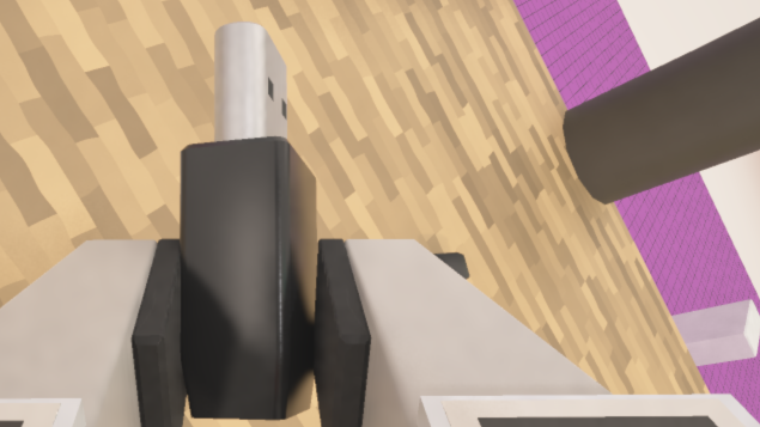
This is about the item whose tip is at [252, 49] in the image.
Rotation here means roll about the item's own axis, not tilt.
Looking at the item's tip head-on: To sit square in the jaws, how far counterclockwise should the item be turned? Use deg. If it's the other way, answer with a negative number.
16
